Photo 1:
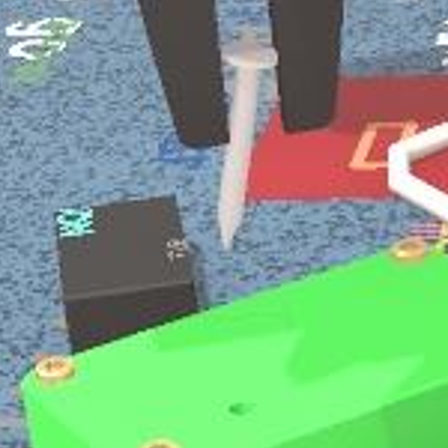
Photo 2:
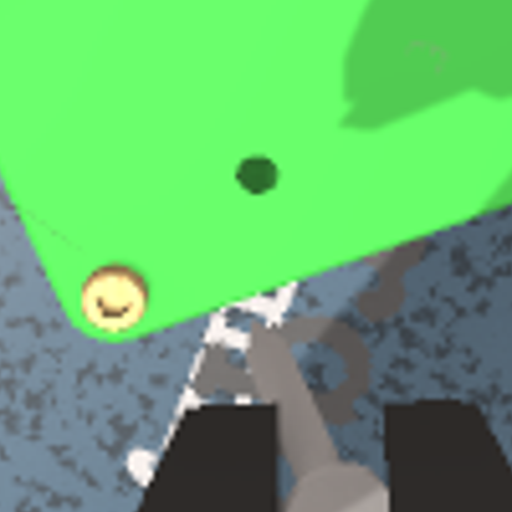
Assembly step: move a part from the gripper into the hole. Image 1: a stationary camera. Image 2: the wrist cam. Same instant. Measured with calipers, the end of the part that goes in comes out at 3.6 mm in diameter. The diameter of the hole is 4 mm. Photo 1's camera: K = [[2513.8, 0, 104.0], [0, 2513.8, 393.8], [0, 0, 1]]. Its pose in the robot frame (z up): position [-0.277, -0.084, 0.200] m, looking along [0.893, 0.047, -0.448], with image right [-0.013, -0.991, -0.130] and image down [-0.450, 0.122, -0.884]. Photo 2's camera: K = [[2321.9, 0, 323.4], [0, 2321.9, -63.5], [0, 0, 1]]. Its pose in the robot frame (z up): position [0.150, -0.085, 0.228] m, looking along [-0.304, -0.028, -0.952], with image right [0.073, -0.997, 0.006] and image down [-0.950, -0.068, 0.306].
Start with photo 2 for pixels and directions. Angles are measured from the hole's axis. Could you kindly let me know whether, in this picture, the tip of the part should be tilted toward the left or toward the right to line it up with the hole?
The tip should be tilted toward the right.

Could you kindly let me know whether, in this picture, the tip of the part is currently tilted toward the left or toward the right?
The tip is tilted toward the left.
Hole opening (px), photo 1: [241, 408]
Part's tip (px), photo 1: [225, 248]
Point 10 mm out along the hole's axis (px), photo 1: [234, 349]
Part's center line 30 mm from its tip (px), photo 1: [250, 53]
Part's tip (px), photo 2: [254, 322]
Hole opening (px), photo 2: [257, 174]
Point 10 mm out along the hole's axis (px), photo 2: [255, 219]
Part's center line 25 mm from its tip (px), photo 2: [322, 480]
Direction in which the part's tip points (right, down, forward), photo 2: [-0.23, -0.31, 0.92]
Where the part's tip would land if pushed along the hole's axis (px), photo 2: [260, 190]
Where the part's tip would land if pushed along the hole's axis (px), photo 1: [245, 413]
